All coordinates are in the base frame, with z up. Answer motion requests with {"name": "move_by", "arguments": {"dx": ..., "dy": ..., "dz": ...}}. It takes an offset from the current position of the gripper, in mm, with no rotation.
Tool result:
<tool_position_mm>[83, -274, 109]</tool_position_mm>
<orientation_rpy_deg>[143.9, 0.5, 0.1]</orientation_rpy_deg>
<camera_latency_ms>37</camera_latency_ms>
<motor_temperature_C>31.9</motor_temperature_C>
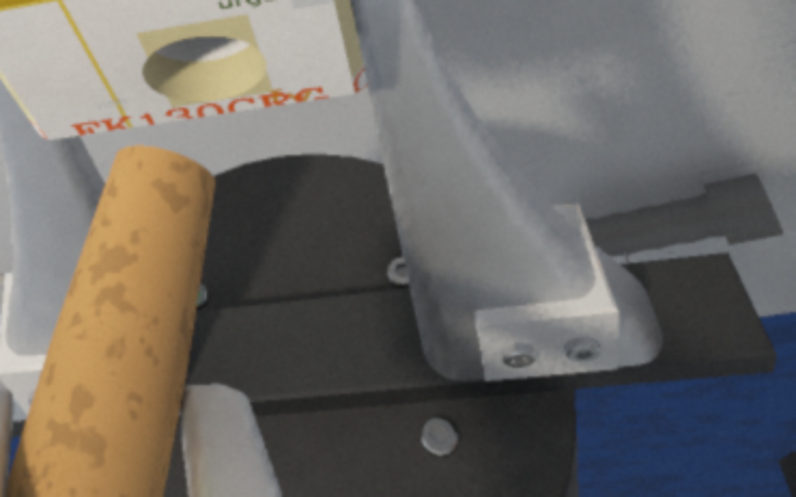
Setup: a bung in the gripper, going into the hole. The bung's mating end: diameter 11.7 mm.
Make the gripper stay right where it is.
{"name": "move_by", "arguments": {"dx": 0, "dy": 0, "dz": 0}}
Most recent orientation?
[143.9, 0.5, 0.1]
